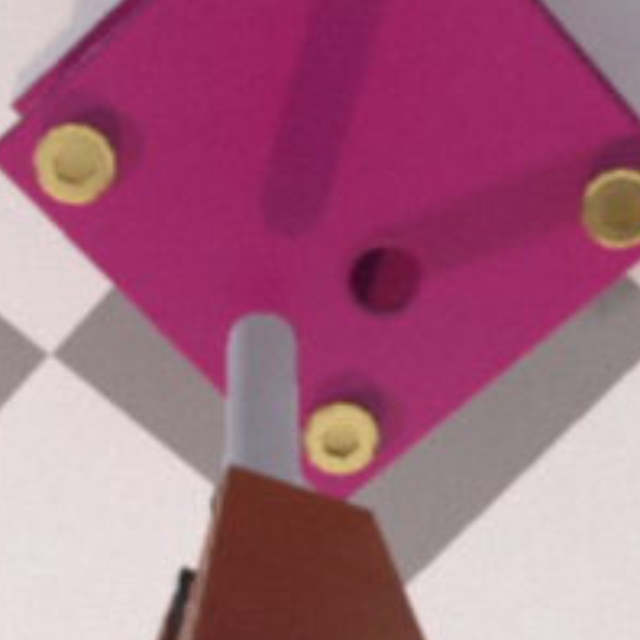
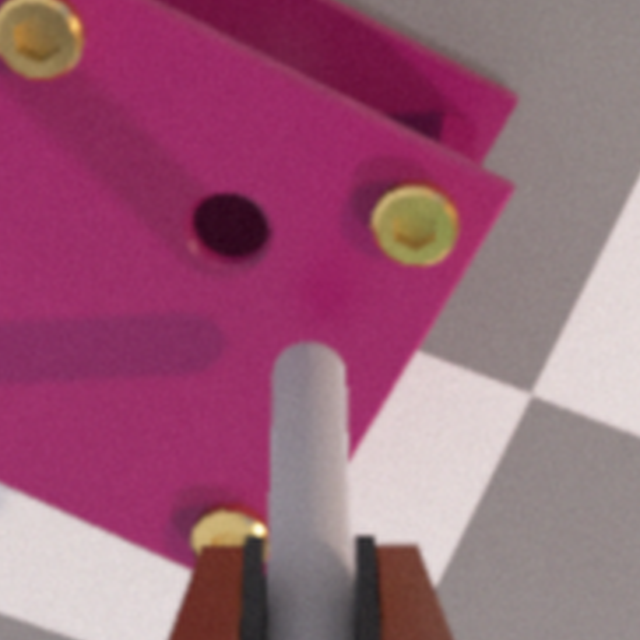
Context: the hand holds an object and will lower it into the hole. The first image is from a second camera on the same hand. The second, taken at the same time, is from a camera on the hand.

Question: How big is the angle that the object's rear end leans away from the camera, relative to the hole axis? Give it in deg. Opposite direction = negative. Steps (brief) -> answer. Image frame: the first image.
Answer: If it were straight, the object would be seen about 20° from end-on
It's seen about 26° from end-on
Its rear end leans 26 - 20 = 6° away from the camera, so its tip points towards the camera
=> 6
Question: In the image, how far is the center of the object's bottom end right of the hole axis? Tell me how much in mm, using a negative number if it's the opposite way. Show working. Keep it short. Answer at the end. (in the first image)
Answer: Tip at [261, 341], hole at [384, 281]
Gap along the axis ≈ 6.4 mm
Pushed straight in, it lands at [262, 316]
Its miss has a component of 123.9 px left
Scale that way ≈ 11.64 px/mm
Offset = 123.9 / 11.64 = 10.6 mm
=> -10.6
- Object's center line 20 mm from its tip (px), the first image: [262, 458]
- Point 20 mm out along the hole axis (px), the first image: [396, 361]
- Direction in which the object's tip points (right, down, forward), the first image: [-0.02, -0.51, 0.86]
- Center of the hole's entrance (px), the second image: [228, 231]
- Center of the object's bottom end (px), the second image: [308, 373]
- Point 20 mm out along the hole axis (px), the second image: [192, 355]
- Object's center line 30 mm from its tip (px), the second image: [310, 578]
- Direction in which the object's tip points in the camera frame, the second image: [-0.02, -0.51, 0.86]
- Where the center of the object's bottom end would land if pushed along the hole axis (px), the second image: [316, 333]
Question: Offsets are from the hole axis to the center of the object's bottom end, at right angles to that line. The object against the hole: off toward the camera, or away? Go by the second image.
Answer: away
